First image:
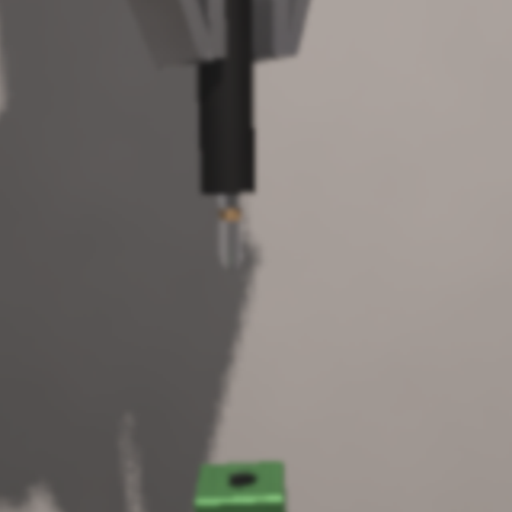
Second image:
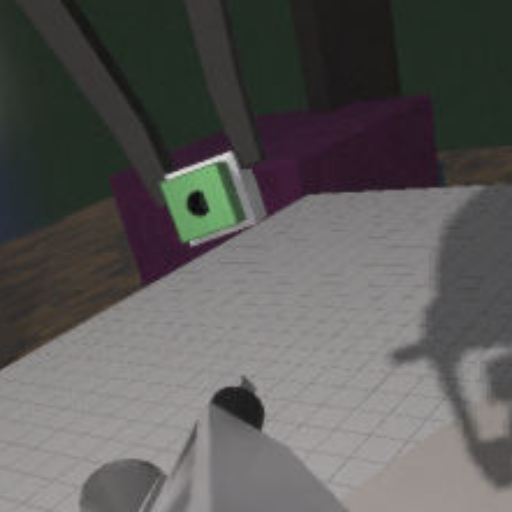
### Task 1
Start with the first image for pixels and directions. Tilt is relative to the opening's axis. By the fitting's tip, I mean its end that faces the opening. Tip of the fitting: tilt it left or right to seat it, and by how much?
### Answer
Right by 3°
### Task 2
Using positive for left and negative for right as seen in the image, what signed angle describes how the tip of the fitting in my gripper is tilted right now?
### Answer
3°
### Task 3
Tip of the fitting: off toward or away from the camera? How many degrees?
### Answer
Toward, 6°
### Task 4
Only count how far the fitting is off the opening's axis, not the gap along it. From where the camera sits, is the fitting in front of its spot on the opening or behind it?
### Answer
behind
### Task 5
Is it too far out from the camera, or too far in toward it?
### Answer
Too far out from the camera, 30.6 mm.
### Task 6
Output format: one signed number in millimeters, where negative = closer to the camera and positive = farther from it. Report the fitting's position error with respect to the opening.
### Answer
30.6
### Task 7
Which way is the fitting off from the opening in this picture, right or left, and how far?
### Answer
Right, 1.1 mm
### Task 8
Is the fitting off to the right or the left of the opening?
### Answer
It's off to the right.
